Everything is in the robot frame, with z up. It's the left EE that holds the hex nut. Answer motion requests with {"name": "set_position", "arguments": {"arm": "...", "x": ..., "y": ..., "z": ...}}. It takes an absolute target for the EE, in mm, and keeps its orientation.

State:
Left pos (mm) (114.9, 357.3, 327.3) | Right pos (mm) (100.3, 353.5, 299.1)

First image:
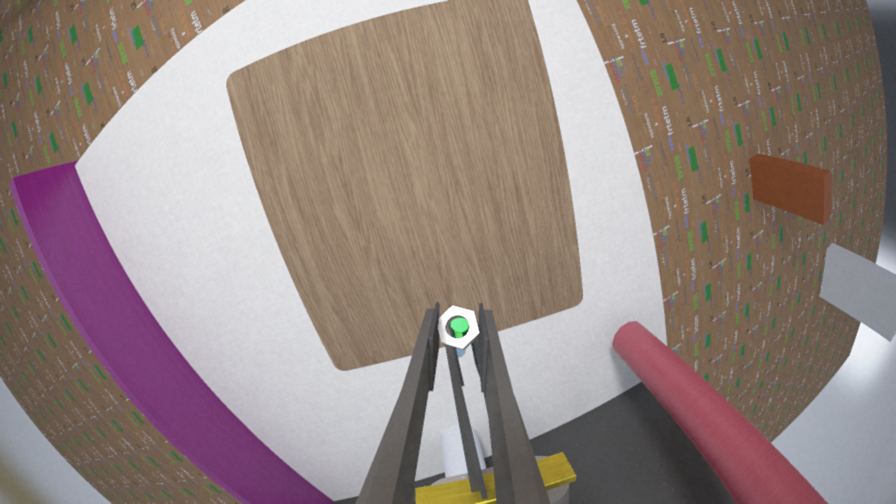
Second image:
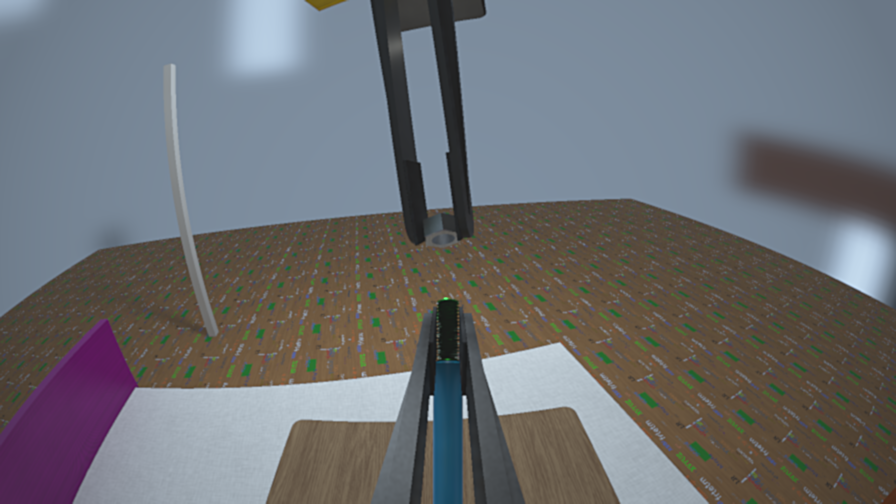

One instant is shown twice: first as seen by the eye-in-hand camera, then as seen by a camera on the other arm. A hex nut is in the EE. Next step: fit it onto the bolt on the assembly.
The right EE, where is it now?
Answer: (100.3, 353.5, 299.1)
